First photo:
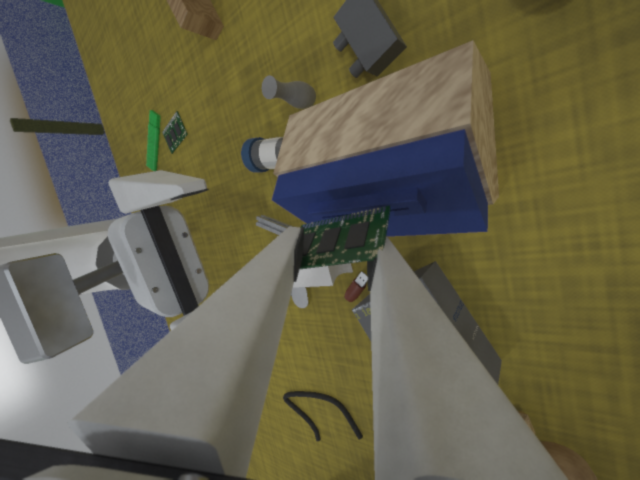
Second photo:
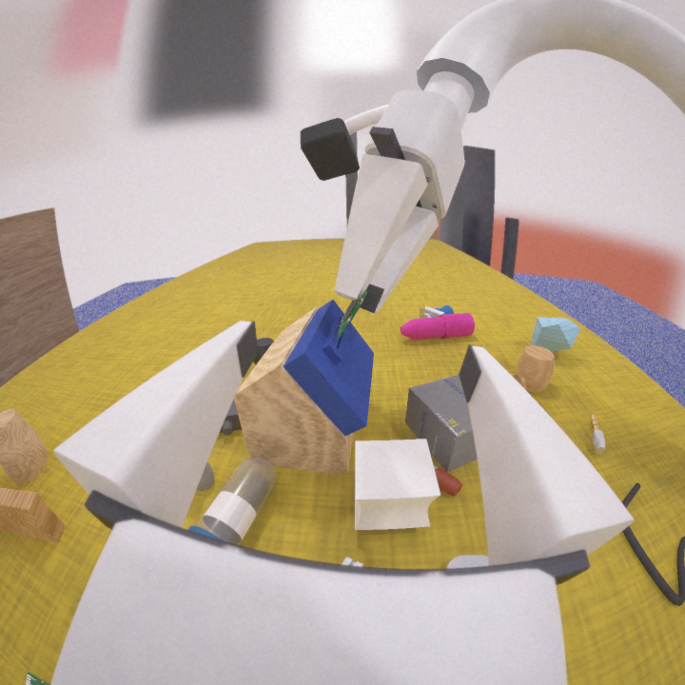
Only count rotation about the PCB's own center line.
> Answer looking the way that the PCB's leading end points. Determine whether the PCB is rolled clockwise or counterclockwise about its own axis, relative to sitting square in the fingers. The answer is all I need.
counterclockwise
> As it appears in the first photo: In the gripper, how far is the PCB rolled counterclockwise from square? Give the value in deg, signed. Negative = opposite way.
29.8
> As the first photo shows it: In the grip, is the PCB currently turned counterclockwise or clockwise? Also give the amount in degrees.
counterclockwise, 29.8°
